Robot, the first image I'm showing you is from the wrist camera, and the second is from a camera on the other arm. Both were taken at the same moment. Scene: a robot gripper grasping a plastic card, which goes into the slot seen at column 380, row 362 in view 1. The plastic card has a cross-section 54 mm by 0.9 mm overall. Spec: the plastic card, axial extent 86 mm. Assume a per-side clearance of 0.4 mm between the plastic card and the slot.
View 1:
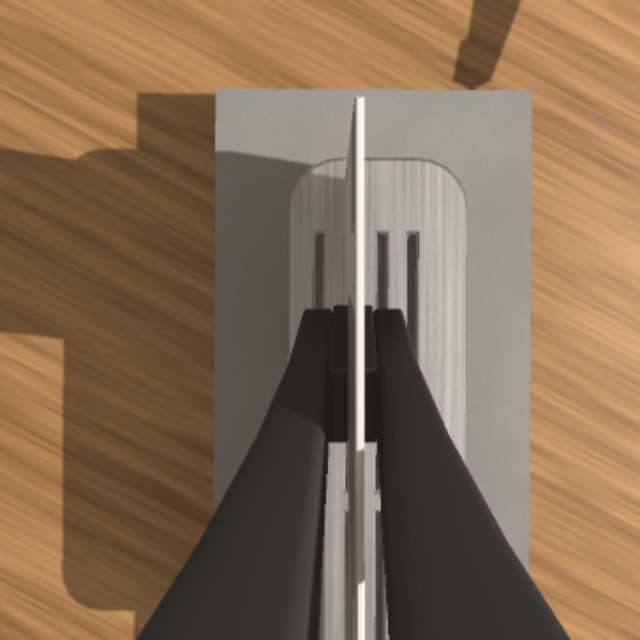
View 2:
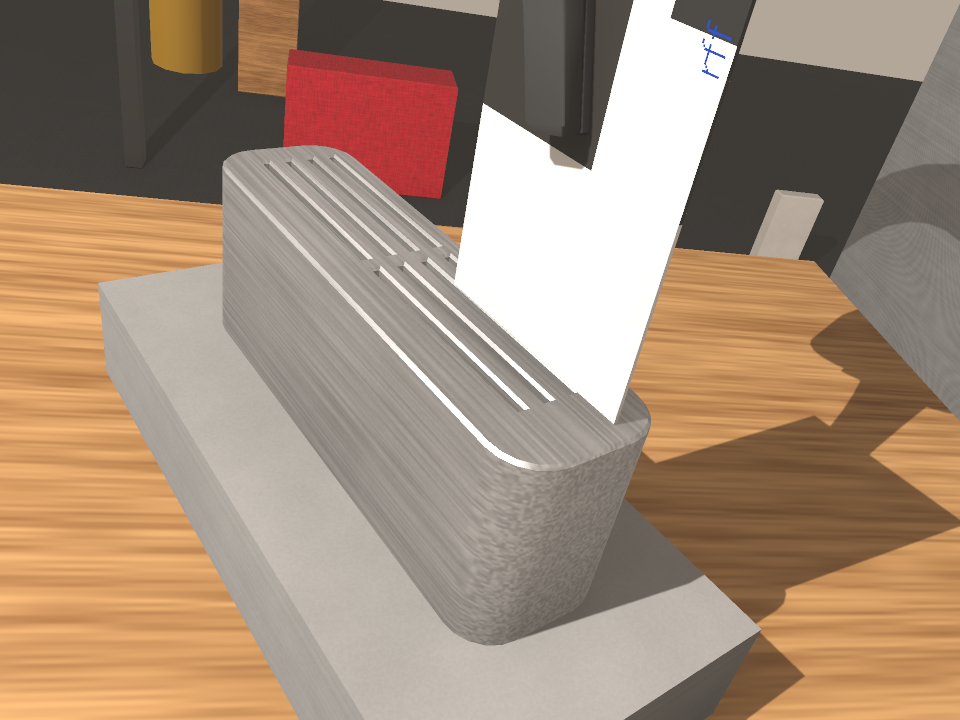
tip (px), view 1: (346, 305)
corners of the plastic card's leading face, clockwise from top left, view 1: (344, 185), (348, 185), (348, 425), (344, 425)
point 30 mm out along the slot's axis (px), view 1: (387, 388)
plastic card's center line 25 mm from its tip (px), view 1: (348, 316)
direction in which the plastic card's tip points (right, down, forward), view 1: [-0.03, 0.00, 1.00]
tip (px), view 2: (528, 347)
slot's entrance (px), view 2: (467, 325)
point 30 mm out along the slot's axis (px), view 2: (493, 197)
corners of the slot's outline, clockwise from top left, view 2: (398, 265), (405, 264), (548, 396), (542, 399)
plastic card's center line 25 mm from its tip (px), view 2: (552, 243)
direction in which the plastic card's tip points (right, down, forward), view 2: [-0.15, 0.80, 0.58]
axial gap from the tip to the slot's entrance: 0.2 mm
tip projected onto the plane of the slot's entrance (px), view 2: (527, 348)
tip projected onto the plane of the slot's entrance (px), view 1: (346, 305)
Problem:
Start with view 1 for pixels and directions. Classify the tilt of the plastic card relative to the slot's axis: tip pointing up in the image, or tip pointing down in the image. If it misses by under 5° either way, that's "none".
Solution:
none
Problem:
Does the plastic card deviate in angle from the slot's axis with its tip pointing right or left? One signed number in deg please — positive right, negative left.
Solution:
-1
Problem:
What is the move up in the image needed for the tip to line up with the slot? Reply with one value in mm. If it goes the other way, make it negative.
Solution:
-12.0
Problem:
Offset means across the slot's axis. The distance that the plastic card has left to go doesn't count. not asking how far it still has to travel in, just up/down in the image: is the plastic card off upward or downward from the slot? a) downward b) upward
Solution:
b
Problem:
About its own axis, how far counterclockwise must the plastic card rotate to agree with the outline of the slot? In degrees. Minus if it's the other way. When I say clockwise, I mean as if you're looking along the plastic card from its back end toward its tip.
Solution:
0
